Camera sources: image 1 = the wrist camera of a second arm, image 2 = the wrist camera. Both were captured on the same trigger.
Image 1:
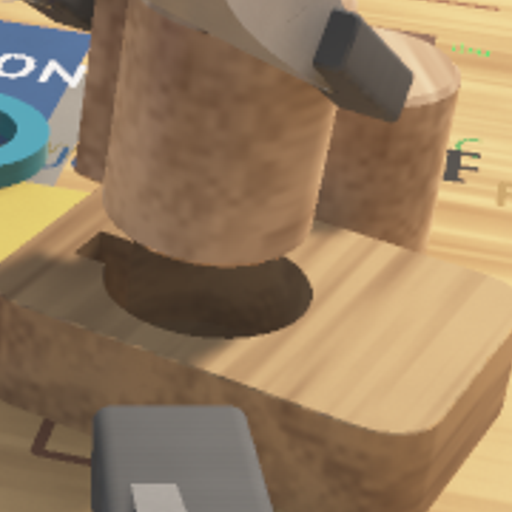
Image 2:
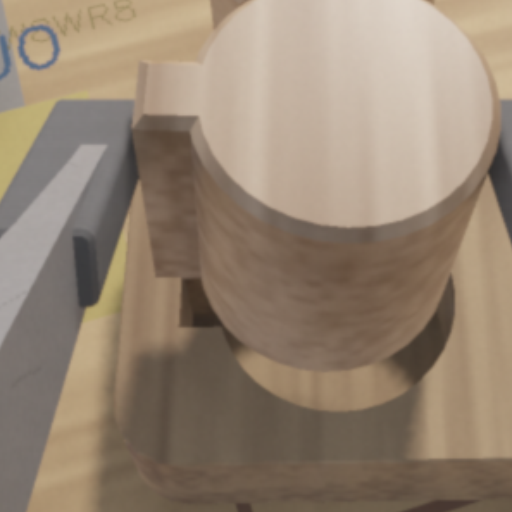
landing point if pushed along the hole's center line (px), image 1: (197, 277)
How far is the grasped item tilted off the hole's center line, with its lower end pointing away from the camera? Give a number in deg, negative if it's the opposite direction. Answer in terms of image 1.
2
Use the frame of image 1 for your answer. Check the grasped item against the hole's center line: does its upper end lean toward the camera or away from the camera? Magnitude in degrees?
toward, 2 degrees
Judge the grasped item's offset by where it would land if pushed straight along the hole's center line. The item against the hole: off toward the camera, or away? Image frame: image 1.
away
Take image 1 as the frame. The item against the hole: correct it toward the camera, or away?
toward the camera
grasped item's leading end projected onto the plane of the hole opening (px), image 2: (322, 291)
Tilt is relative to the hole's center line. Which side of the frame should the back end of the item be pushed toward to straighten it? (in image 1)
Left
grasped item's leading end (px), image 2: (323, 254)
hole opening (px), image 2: (336, 294)
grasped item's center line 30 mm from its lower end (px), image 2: (339, 140)
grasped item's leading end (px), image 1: (205, 213)
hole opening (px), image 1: (207, 282)
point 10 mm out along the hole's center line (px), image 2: (337, 263)
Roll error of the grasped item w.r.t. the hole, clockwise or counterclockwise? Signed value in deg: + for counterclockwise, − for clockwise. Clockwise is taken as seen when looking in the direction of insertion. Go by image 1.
-1
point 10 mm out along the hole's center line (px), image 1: (214, 228)
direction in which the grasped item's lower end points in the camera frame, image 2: [-0.05, 0.54, 0.84]
